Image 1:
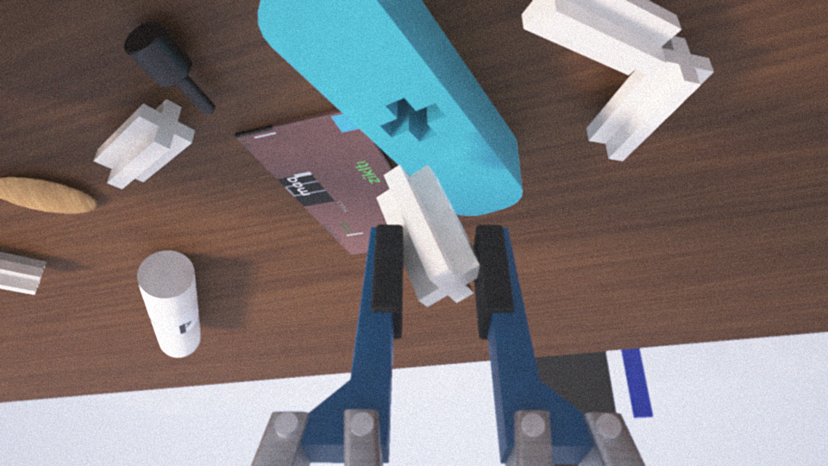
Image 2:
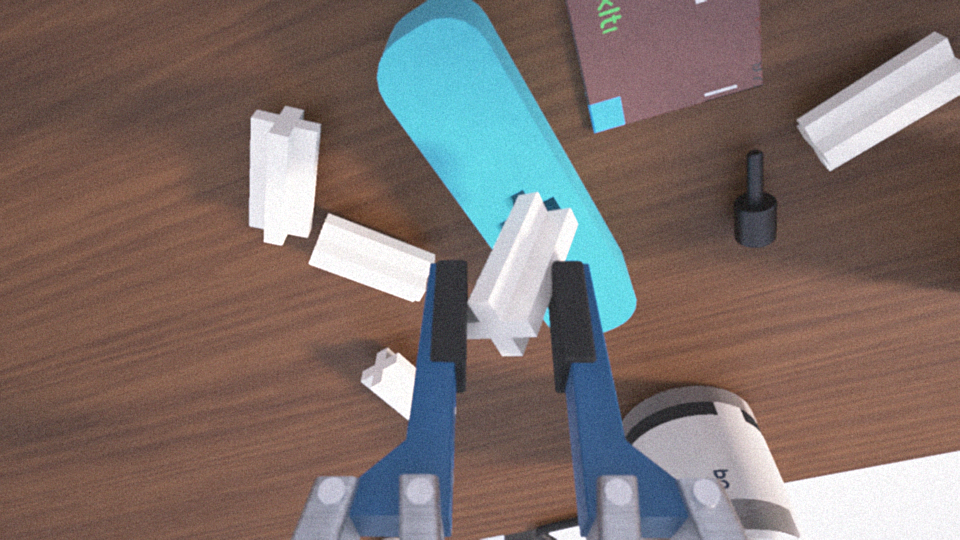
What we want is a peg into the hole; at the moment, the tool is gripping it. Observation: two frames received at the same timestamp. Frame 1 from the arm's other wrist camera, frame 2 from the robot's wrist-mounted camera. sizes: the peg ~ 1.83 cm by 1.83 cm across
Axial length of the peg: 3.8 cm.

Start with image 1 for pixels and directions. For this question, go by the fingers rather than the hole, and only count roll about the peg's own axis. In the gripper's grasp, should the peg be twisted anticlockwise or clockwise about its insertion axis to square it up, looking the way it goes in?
Clockwise
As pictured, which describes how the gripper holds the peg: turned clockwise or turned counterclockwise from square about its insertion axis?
It's held turned counterclockwise from square.
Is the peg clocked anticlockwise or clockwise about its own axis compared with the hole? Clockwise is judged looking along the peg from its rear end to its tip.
Clockwise
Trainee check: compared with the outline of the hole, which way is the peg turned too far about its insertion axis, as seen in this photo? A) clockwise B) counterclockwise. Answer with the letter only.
A
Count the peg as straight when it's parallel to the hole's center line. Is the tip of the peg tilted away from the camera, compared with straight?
Yes
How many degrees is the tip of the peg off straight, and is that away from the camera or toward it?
10.1°, away from the camera
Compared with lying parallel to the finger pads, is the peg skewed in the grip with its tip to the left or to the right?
Left
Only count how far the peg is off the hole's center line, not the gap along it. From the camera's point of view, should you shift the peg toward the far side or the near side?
The near side
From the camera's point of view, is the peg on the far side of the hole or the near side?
The far side
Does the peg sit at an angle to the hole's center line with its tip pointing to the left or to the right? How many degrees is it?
19.3° left
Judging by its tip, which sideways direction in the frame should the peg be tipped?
Right
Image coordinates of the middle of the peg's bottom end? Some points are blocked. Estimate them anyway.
(406, 185)
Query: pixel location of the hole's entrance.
(412, 121)
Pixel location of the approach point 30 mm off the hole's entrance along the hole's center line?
(411, 207)
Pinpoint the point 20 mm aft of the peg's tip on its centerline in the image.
(429, 235)
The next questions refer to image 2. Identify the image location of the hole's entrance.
(529, 219)
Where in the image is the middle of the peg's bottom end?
(541, 221)
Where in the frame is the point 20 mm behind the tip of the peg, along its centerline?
(519, 274)
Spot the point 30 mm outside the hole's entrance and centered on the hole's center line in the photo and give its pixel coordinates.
(536, 283)
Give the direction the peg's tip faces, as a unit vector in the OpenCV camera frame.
[0.34, -0.70, 0.63]
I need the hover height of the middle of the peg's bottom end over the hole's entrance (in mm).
16.4
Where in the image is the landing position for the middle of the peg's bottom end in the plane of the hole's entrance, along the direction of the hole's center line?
(537, 189)
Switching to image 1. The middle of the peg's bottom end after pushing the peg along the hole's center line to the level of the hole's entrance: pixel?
(406, 142)
